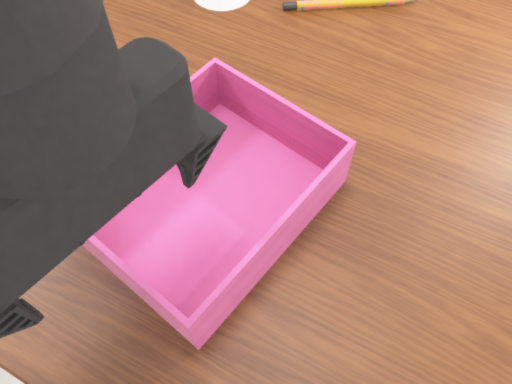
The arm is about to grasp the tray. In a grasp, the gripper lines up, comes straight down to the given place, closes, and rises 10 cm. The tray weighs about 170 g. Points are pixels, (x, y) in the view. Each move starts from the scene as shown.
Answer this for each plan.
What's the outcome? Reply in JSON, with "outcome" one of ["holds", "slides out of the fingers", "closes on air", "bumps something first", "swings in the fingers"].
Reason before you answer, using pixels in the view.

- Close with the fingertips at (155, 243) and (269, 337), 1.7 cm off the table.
Way in: clear.
The fingers overlap it by 3.5 cm from their tips.
Width at the pads: 0.3 cm
Once gripped, the pads press on it head-on.
Weight: about 170 g
Center of mass: (208, 194), 8.6 cm horizontally from the middle of where it's gripped
The pads can hold that.
Answer: {"outcome": "holds"}

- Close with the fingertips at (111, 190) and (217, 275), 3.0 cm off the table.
Way in: a finger hits the tray at (222, 281).
Answer: {"outcome": "bumps something first"}
